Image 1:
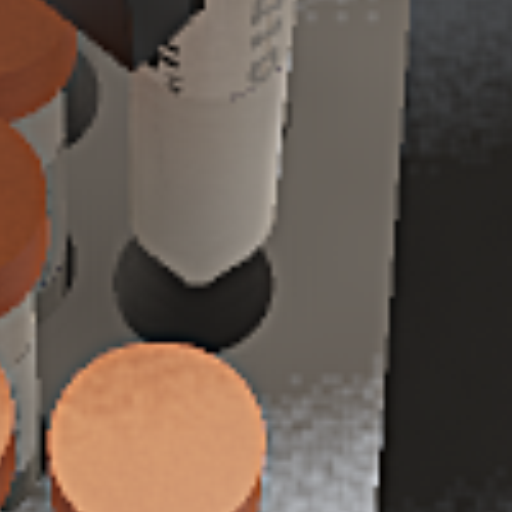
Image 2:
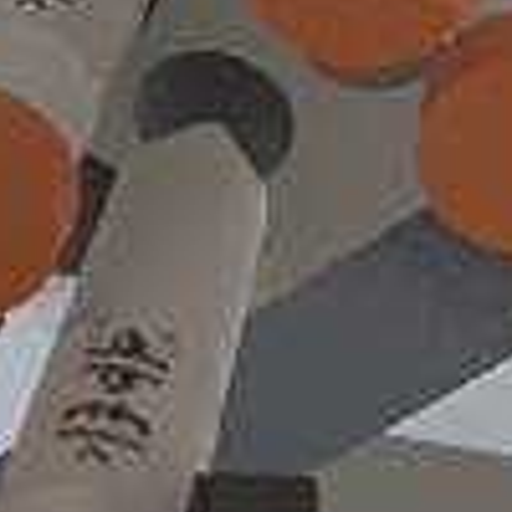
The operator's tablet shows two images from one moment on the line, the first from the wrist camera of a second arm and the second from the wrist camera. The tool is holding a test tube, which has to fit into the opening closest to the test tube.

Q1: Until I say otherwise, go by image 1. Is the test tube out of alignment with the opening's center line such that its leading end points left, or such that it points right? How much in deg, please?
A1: 0°

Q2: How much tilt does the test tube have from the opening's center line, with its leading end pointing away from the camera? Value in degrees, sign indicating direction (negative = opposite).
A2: 0
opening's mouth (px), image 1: x=193, y=283
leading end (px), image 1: x=197, y=269
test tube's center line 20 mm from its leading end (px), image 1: x=203, y=170
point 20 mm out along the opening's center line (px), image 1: x=198, y=186
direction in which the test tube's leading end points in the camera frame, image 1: [-0.06, 0.61, 0.79]
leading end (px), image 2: x=211, y=137
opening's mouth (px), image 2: x=213, y=121
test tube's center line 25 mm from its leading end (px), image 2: x=171, y=265
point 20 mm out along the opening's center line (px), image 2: x=182, y=219
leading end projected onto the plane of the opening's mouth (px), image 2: x=215, y=123
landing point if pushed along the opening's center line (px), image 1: x=196, y=283
